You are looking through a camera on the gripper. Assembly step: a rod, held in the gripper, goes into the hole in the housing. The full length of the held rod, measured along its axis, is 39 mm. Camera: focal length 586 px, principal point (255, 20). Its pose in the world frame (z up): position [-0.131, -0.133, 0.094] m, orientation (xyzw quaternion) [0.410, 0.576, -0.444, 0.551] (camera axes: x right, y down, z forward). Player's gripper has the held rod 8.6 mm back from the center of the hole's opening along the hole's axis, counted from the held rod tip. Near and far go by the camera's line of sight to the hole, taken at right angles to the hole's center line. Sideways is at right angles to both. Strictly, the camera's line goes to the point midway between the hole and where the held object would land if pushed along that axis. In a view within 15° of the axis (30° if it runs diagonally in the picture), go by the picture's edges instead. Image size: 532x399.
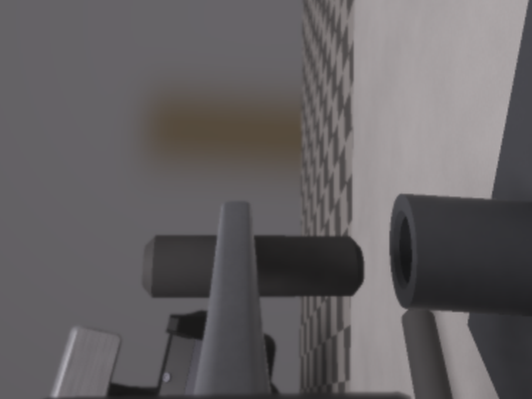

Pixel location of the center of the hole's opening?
(401, 249)
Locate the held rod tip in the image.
(359, 265)
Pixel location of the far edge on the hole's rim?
(394, 249)
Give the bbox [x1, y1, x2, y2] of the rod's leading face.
[354, 245, 364, 285]
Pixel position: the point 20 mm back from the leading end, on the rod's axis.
(251, 265)
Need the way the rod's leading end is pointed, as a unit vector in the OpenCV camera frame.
[0.99, 0.04, 0.10]
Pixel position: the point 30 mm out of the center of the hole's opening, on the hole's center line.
(244, 239)
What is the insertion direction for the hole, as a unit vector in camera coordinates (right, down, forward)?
[1.00, 0.06, 0.00]
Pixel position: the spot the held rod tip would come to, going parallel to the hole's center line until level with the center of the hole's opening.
(406, 268)
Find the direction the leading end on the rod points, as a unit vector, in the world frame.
[0.00, -0.10, -0.99]
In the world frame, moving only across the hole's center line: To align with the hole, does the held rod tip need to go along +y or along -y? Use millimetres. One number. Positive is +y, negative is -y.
-4
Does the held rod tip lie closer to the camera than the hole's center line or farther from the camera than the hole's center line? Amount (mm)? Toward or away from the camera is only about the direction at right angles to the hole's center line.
3 mm closer
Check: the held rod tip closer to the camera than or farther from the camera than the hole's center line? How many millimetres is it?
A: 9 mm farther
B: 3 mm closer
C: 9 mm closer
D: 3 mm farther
B
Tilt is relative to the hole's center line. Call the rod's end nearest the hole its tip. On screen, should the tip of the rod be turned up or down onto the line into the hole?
down
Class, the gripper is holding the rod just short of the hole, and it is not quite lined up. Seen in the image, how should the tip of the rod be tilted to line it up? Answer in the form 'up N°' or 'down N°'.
down 3°
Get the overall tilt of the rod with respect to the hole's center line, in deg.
6
